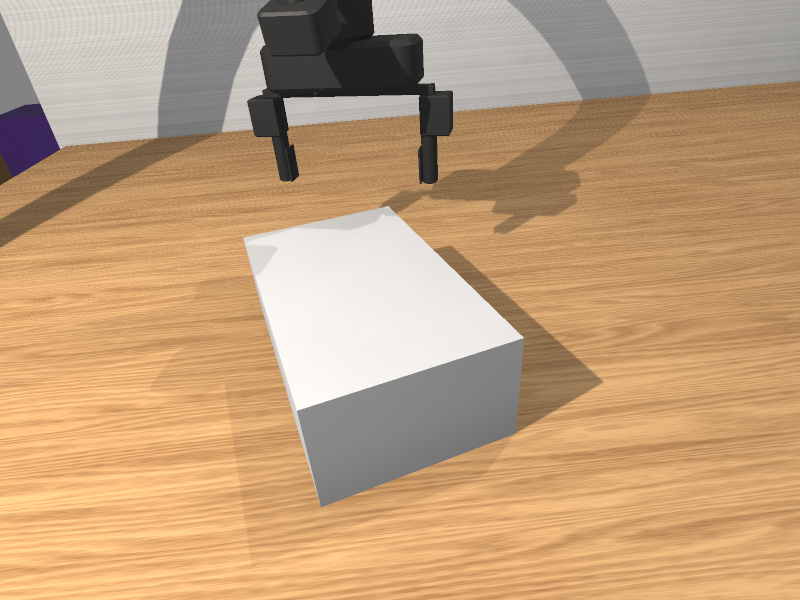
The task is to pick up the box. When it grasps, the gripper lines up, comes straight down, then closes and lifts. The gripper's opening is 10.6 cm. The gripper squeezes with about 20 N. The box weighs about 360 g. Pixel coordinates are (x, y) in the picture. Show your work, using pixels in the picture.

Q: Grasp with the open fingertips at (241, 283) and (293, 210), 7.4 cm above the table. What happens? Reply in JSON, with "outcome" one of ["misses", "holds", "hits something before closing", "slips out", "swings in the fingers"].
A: Way in: clear.
Between the pads: nothing. They close 0.6 cm short of it.
Answer: {"outcome": "misses"}
